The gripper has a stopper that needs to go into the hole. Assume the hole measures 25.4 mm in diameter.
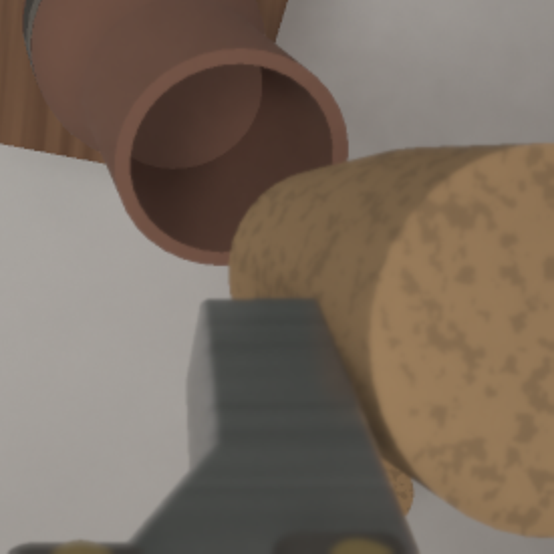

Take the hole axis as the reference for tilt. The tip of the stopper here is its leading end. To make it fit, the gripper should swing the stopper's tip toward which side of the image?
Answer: Right
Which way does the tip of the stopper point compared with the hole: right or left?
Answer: Left
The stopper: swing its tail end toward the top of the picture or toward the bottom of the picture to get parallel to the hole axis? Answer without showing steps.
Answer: down
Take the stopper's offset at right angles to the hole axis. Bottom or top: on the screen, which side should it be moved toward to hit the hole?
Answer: bottom
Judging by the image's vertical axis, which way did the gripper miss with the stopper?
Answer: Up
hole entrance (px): (230, 160)
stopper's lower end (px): (326, 272)
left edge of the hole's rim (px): (130, 159)
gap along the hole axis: 33.2 mm
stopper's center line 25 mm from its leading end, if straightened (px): (449, 431)
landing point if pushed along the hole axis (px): (232, 151)
